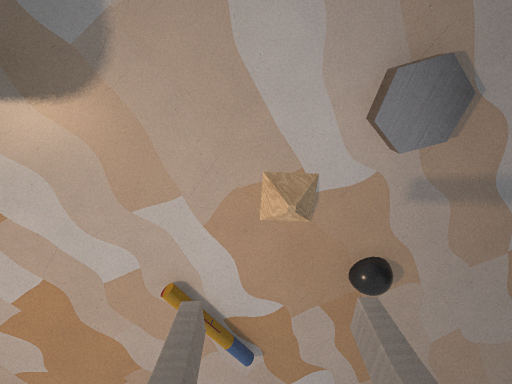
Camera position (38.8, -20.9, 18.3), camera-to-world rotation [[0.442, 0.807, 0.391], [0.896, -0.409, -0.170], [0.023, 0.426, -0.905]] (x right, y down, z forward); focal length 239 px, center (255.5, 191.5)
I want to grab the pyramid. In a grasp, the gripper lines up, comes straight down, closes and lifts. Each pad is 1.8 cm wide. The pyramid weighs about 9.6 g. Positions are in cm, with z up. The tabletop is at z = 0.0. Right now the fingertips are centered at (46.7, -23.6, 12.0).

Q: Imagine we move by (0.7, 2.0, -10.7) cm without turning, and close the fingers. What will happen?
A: It slips out of the fingers as they lift.

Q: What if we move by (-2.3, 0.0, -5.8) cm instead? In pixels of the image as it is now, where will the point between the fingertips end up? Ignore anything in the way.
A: (251, 199)

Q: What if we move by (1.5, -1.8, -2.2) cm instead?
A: (254, 304)

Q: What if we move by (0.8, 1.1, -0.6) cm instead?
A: (309, 306)

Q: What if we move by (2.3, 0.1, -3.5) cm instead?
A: (291, 283)

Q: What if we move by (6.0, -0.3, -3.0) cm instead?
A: (310, 332)

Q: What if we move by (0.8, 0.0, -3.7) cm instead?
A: (277, 262)

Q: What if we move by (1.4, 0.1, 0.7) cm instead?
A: (297, 354)

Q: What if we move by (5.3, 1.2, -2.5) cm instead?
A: (332, 325)
